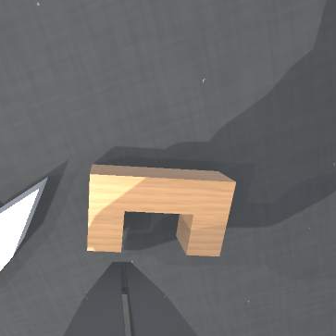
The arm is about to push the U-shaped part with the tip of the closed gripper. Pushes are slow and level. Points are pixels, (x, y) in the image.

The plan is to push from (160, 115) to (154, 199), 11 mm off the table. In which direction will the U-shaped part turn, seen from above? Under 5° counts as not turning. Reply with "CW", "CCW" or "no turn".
no turn
